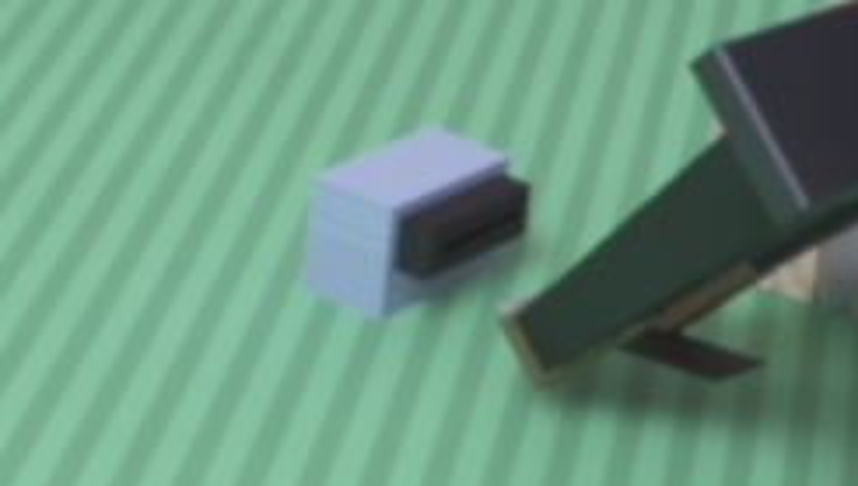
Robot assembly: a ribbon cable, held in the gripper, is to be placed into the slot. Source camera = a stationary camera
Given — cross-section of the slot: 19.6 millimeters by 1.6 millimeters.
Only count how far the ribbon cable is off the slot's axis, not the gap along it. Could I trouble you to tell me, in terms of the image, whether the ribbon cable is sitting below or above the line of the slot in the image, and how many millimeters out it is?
Below, 6.8 mm
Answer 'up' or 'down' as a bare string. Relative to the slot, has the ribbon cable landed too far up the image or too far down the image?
down
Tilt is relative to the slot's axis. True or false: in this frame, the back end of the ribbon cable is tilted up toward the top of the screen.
True
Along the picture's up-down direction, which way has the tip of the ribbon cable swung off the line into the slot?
Downward
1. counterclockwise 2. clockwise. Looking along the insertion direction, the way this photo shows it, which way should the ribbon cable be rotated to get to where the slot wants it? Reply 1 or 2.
1
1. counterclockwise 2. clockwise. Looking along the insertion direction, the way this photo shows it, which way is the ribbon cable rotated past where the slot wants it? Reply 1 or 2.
2
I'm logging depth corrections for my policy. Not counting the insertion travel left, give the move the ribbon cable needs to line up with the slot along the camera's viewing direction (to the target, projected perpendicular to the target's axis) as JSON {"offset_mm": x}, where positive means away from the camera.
{"offset_mm": 7.7}
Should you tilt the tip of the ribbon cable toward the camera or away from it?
away
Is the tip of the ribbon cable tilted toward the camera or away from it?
toward
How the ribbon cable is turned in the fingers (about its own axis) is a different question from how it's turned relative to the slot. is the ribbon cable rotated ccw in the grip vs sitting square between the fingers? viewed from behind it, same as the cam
no
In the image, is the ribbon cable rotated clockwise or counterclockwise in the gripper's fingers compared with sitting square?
clockwise
